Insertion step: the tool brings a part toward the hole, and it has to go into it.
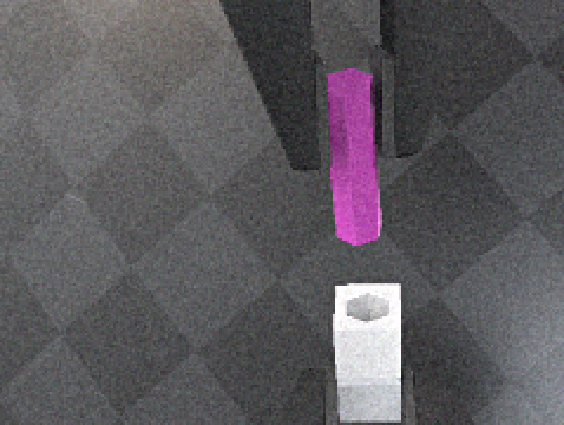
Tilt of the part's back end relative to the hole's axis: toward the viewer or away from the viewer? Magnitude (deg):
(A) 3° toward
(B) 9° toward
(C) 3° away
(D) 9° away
B
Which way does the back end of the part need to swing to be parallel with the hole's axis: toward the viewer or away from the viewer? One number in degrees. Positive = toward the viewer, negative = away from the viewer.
-9
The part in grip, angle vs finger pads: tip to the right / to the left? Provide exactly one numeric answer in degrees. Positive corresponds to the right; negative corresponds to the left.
5
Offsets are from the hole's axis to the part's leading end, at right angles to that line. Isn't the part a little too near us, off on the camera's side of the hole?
No
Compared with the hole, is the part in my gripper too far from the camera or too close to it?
It's too far from the camera.
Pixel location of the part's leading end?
(359, 229)
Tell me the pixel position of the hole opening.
(367, 306)
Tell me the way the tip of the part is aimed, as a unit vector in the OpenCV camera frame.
[0.06, 0.74, 0.66]
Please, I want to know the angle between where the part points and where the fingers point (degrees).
13°
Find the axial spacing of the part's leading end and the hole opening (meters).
0.012 m
